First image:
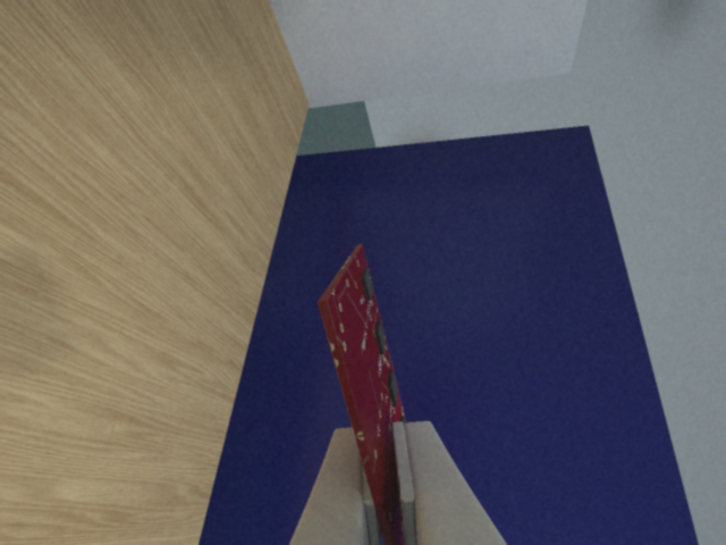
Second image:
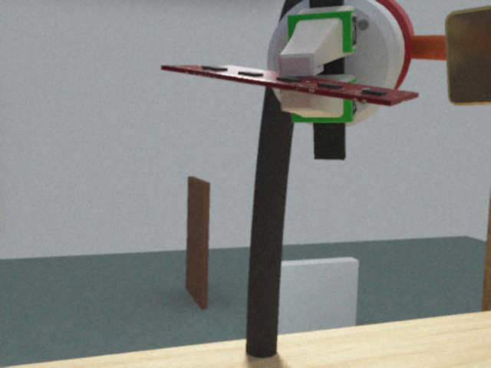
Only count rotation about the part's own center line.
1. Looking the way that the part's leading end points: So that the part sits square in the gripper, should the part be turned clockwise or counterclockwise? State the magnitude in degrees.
9 degrees clockwise
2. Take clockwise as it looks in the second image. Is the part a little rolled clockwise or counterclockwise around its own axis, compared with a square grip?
clockwise
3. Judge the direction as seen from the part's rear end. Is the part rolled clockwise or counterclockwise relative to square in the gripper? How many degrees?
9 degrees counterclockwise
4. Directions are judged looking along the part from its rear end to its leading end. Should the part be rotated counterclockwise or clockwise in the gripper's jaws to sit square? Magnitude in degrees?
9 degrees clockwise
